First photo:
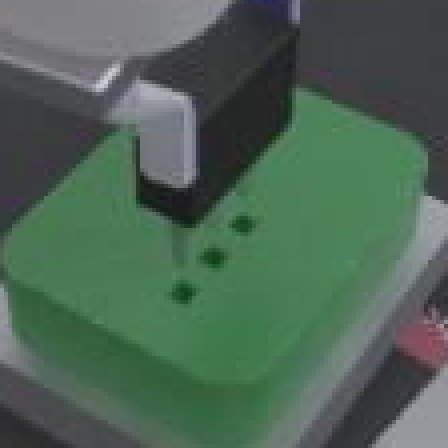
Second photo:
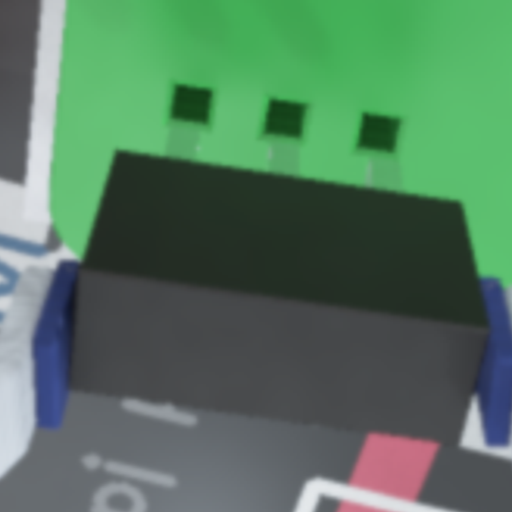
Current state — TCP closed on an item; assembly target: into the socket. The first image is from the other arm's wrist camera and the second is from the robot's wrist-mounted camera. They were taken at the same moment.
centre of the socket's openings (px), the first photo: [213, 255]
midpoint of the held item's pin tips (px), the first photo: [215, 225]
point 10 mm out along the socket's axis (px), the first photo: [213, 223]
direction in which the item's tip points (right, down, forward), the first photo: [-0.01, 0.71, 0.70]
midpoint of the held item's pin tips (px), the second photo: [282, 156]
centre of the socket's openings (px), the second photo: [284, 120]
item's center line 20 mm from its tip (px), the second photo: [279, 237]
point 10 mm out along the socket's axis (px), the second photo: [283, 154]
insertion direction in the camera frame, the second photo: [0.03, -0.43, 0.90]
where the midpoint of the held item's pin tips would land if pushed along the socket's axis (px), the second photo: [284, 124]
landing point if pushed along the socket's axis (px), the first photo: [215, 256]
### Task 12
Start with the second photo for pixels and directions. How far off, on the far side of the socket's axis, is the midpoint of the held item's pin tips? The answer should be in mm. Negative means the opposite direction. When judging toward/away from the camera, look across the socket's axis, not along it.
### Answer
0.5
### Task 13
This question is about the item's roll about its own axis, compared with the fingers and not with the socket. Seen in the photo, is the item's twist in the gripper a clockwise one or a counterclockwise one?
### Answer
It's a clockwise twist.
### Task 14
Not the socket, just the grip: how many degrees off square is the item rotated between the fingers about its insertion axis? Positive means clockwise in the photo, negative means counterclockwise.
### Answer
7°
